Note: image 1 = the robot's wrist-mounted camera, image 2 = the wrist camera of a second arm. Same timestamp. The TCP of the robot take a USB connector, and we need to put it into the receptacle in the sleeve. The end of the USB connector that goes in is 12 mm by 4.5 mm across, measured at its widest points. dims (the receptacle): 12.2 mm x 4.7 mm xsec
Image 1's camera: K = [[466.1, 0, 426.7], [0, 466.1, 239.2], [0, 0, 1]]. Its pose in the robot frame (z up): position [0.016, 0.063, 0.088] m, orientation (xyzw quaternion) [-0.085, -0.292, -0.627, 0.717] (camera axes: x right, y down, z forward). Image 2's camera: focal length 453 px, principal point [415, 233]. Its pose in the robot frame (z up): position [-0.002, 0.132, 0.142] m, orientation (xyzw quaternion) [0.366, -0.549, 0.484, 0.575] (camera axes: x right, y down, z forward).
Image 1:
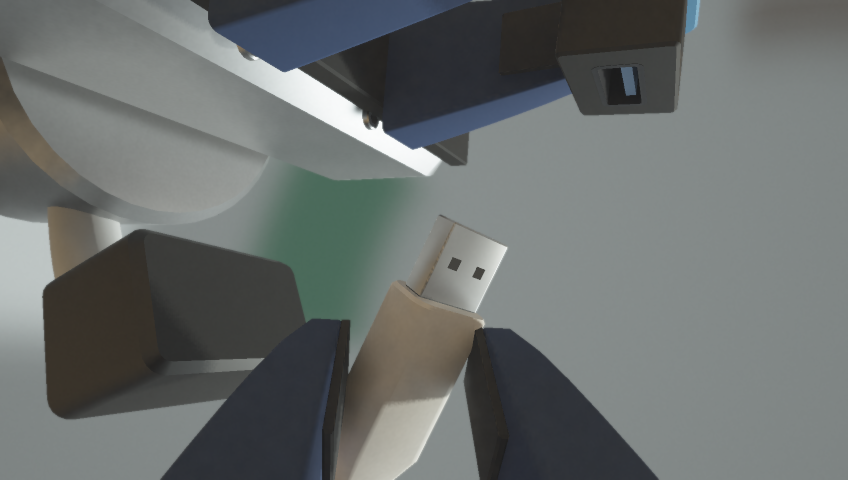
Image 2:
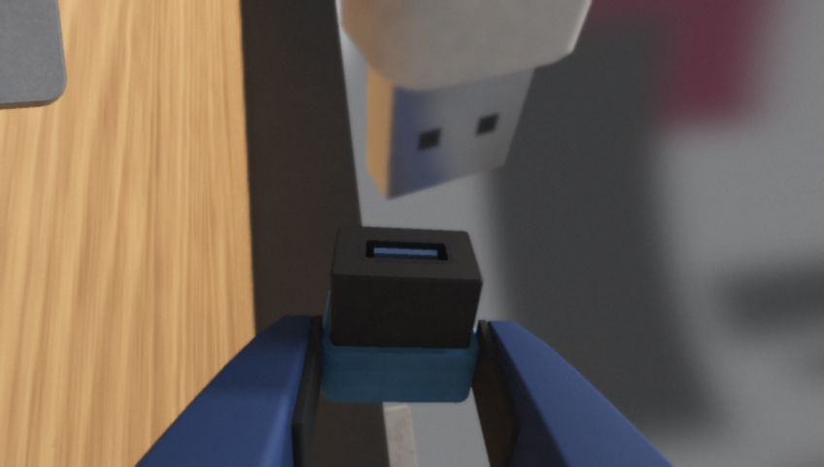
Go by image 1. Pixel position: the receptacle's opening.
[621, 87]

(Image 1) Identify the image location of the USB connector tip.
[474, 230]

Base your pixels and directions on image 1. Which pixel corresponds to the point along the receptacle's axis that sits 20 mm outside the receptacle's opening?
[605, 231]

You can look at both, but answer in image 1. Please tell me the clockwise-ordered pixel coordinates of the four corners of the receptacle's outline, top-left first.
[597, 69], [637, 65], [641, 103], [607, 104]

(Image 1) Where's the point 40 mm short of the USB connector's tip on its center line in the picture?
[365, 455]

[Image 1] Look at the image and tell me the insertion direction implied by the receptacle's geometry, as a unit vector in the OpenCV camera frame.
[0.13, -0.99, 0.07]

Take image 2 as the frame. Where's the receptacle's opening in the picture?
[406, 250]

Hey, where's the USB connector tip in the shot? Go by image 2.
[436, 167]

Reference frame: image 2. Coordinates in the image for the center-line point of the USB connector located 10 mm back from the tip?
[453, 66]

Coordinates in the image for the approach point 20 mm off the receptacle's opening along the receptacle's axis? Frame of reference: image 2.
[419, 119]

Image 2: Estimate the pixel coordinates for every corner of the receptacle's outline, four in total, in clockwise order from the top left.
[366, 240], [444, 243], [448, 261], [365, 257]

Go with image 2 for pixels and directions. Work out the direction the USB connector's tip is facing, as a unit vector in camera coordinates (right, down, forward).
[-0.09, 0.63, 0.77]

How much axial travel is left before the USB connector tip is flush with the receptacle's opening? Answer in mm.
21.4 mm

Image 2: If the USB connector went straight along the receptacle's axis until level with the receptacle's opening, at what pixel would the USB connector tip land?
[414, 340]

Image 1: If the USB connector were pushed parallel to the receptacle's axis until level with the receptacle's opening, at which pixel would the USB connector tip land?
[492, 95]

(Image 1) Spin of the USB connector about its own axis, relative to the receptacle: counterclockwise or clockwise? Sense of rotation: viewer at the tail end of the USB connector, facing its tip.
counterclockwise

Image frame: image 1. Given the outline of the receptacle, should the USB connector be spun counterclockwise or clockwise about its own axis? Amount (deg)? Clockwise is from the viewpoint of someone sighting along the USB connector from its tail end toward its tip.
clockwise, 25°

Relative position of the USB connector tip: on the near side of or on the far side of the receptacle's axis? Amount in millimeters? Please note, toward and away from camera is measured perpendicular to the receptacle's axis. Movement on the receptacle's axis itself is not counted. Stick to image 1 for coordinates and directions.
far side, 4.9 mm

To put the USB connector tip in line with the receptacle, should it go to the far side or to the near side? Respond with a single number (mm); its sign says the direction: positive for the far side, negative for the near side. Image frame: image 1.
-4.9

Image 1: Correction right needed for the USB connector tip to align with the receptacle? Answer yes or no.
yes

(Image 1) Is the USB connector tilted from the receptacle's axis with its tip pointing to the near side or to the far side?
near side

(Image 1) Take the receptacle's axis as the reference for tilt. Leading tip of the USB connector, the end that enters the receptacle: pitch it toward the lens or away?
Away

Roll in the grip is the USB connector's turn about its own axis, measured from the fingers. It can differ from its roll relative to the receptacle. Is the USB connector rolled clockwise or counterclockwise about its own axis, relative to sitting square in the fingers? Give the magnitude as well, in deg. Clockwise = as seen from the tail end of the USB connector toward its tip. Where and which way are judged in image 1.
clockwise, 30°

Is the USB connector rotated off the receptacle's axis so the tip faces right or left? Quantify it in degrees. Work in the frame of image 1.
right, 19°

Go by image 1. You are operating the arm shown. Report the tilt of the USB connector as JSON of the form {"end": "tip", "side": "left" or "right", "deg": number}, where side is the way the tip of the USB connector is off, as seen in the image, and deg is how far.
{"end": "tip", "side": "right", "deg": 19}

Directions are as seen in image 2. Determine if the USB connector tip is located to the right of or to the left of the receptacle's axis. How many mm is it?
right, 2.3 mm

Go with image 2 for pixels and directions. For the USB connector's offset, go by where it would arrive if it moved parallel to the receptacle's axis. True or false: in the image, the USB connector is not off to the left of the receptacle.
True

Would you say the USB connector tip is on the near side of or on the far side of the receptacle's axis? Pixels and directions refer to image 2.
near side

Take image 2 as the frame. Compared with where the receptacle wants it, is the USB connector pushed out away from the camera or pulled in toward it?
Pulled in
